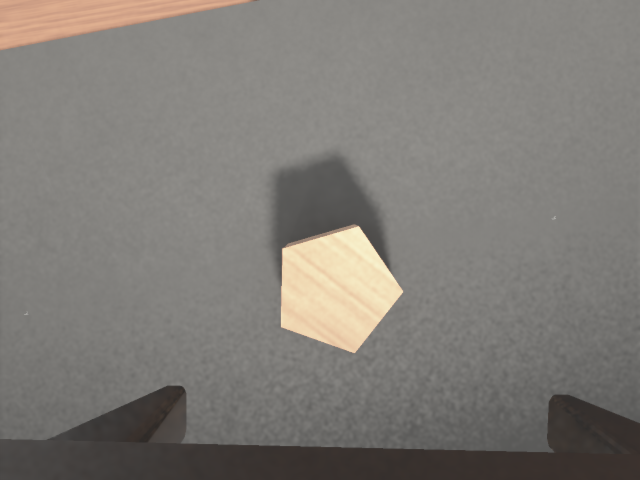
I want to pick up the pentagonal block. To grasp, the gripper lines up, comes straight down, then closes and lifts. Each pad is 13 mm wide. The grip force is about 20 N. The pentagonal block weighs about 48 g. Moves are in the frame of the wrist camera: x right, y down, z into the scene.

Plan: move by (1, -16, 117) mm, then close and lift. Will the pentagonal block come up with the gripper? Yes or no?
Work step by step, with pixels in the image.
Open fingertips: (255, 289) and (433, 293)
Their height above the table: 38 mm
Way in: clear.
Between the pads: nothing. They close 2 mm short of it.
Answer: No
